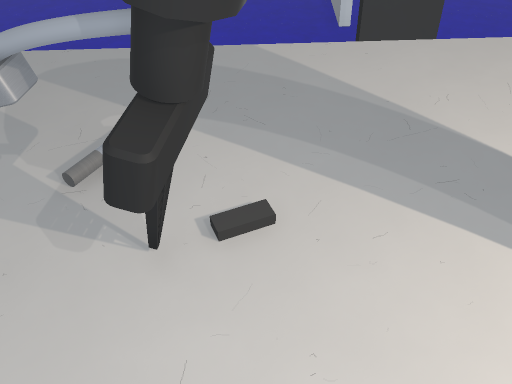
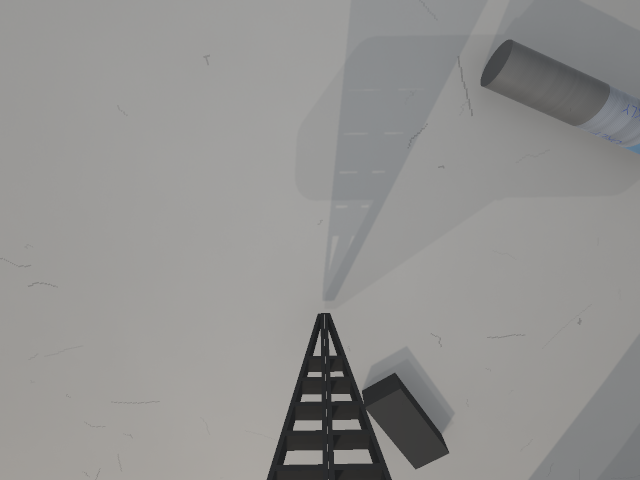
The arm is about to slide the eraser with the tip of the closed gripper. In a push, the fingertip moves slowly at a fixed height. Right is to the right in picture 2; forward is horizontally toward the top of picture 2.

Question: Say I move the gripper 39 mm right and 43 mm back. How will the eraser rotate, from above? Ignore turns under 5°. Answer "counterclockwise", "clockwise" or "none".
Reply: clockwise

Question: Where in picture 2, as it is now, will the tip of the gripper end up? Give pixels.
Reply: (399, 392)

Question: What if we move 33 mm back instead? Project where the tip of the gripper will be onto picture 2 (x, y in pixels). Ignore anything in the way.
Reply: (323, 376)
